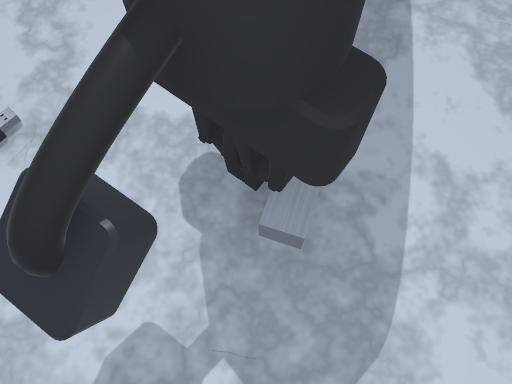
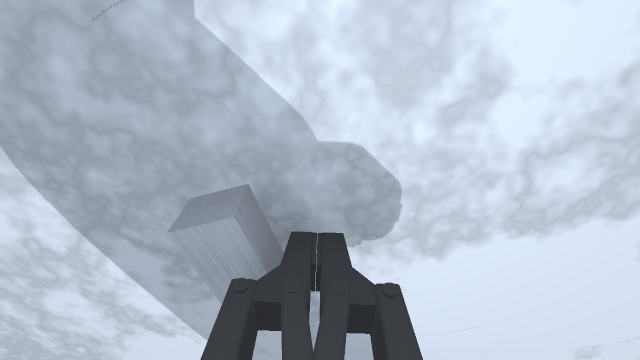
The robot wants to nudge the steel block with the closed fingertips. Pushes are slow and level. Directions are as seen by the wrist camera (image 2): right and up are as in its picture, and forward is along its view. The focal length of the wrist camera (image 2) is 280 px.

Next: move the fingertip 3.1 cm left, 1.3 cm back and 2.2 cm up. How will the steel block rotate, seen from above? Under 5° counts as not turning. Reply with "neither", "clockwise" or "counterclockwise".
counterclockwise

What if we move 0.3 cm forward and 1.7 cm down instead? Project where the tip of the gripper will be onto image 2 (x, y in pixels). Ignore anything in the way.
[316, 286]

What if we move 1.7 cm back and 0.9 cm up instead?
[316, 229]

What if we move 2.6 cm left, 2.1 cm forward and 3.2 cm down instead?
[262, 304]

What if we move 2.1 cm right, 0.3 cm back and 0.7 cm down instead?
[373, 266]

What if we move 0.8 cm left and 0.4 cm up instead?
[296, 236]
